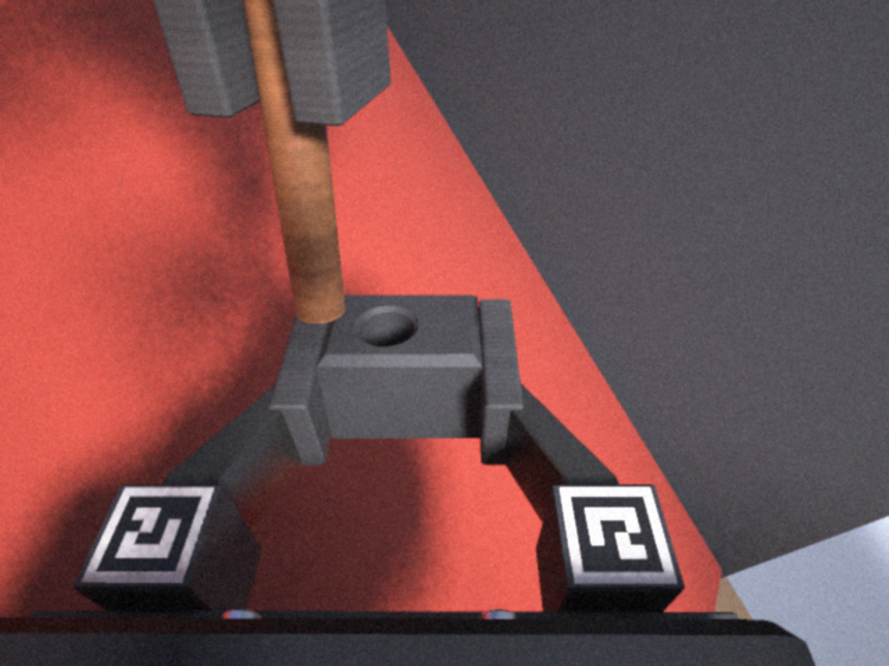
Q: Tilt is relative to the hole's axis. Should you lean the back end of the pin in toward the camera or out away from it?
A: toward
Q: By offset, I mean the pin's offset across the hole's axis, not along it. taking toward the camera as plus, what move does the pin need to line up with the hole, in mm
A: -5 mm
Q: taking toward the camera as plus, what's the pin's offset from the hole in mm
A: +5 mm
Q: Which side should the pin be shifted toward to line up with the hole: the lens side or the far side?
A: the far side
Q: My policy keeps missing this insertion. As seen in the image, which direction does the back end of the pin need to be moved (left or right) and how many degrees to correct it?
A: Left, 3 degrees
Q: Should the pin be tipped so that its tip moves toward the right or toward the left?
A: Its tip should move toward the right.
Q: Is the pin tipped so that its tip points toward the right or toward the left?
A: Its tip points toward the left.
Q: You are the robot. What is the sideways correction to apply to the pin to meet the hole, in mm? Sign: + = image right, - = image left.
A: +13 mm
